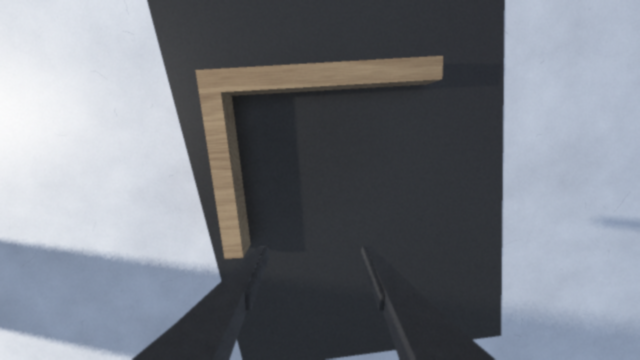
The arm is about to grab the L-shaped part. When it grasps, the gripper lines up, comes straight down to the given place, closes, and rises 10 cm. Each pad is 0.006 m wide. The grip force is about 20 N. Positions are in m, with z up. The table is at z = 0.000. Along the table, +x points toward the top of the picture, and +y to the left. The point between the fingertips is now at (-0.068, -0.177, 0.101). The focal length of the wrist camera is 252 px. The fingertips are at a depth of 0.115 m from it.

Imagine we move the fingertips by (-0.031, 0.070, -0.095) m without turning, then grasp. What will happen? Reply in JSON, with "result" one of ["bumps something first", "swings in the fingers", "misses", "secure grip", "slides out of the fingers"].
{"result": "secure grip"}

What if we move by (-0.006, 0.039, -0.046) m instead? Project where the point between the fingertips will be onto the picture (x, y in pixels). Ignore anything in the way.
(254, 224)
